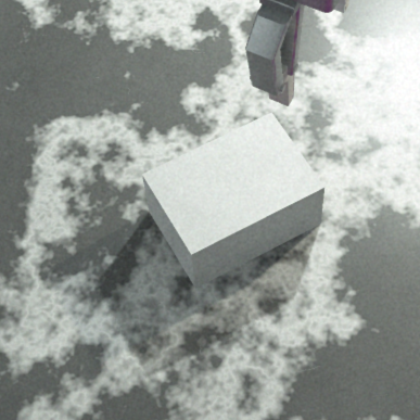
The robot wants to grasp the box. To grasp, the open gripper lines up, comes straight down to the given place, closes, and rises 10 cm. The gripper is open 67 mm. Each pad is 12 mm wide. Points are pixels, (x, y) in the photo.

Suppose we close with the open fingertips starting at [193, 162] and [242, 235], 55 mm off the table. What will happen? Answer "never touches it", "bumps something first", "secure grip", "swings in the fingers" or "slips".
never touches it
